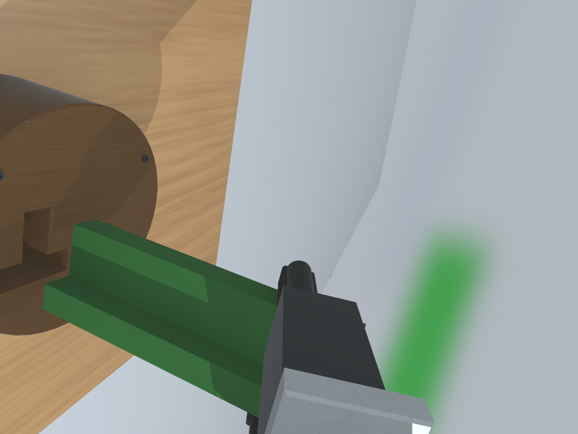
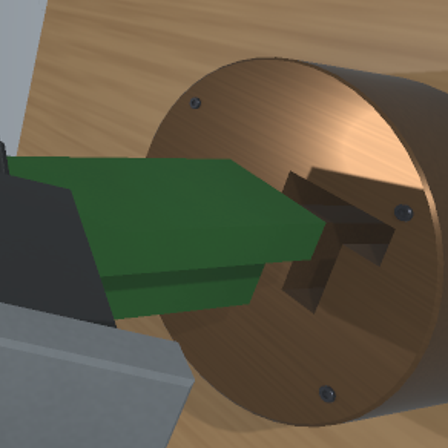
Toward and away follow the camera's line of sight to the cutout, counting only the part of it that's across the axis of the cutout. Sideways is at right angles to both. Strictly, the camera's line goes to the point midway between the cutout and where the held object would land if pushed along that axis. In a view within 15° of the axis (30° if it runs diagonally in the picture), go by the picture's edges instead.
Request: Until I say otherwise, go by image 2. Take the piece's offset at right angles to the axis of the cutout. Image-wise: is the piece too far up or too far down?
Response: Too far up
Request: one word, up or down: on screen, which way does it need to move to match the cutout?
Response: down
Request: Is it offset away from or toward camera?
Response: Away
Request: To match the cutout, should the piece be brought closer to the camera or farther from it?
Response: Closer
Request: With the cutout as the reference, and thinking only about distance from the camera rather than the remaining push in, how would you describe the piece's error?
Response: Further from the camera than the target
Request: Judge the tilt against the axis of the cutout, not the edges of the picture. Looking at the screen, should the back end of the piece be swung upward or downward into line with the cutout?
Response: upward
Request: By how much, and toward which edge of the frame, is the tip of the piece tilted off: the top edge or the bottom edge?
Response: 2° toward the top edge
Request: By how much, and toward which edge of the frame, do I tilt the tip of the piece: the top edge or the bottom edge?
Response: 2° toward the bottom edge
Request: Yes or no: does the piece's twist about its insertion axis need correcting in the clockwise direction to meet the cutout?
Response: No
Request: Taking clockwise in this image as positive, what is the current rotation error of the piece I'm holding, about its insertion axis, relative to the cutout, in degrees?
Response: +3°
